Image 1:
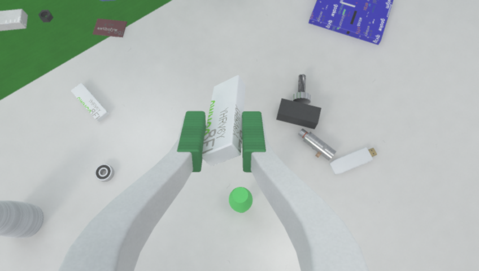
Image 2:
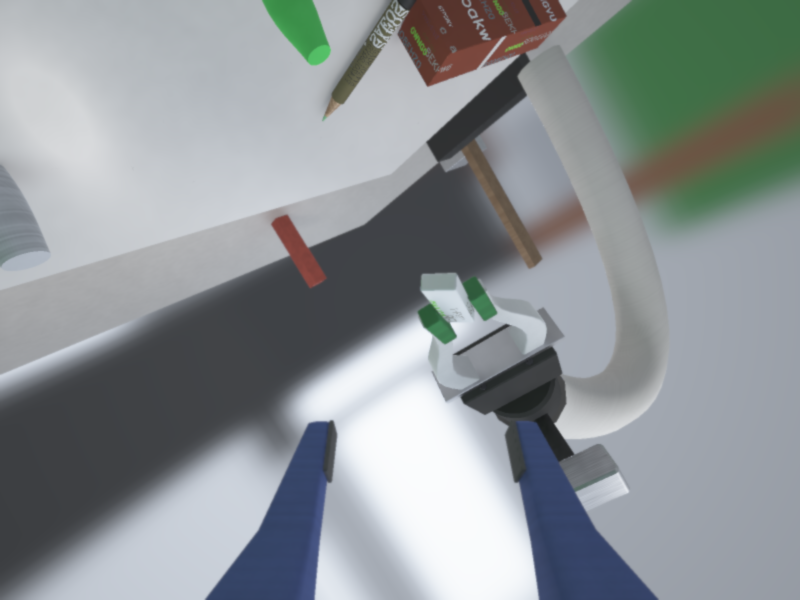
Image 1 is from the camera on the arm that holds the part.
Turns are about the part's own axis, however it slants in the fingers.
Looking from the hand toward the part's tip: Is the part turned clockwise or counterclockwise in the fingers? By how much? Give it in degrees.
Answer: 31° counterclockwise
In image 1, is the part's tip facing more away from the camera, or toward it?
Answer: Away
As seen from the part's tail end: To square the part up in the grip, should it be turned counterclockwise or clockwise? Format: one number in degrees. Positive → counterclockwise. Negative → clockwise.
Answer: -31
